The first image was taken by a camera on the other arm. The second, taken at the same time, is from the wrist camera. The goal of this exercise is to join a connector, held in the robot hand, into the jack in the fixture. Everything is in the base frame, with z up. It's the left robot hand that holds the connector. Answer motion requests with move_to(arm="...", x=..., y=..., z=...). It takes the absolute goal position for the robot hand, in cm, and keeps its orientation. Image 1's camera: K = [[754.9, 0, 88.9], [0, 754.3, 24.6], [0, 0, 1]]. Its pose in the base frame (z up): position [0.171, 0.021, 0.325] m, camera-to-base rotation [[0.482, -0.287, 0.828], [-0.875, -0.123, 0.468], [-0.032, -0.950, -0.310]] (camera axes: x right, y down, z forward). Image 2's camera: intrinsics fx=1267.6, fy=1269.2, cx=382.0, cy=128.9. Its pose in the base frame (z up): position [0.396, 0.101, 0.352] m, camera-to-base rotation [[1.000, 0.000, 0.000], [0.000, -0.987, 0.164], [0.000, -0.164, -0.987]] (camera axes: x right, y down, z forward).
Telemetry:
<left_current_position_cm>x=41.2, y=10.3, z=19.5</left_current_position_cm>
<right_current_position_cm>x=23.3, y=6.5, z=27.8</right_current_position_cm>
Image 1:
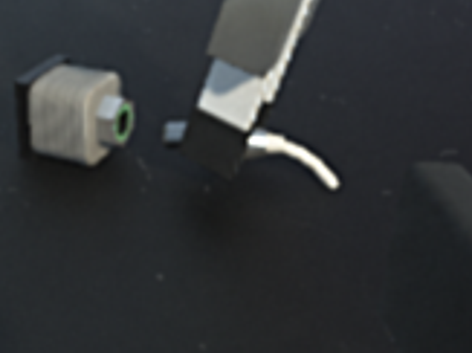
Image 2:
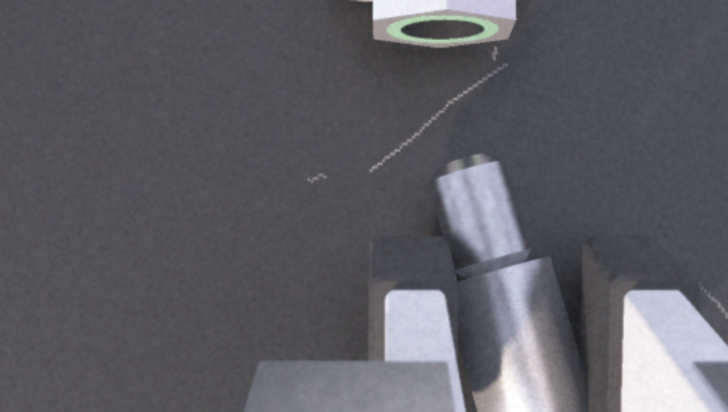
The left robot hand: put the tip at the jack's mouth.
move_to(arm="left", x=40.9, y=11.9, z=19.8)
